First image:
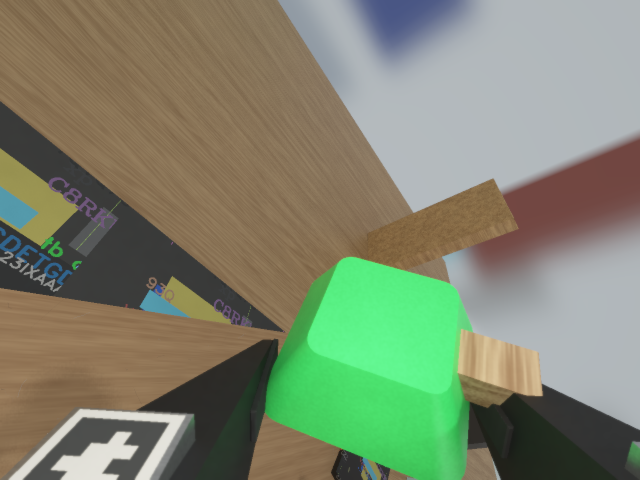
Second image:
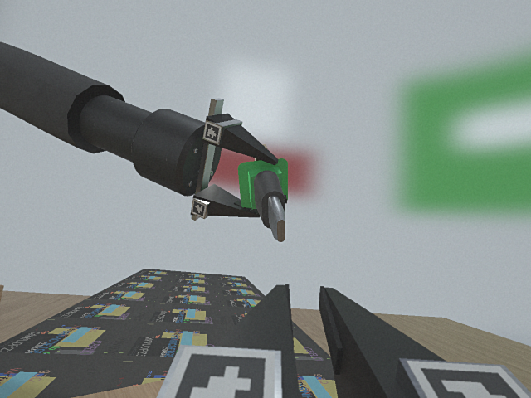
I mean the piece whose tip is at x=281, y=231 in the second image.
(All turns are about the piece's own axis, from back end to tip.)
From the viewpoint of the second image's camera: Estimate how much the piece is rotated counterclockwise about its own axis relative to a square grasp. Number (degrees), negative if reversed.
17

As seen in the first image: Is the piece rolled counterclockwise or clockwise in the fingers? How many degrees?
clockwise, 17°

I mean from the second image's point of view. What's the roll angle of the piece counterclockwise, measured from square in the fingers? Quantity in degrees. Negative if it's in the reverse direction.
17
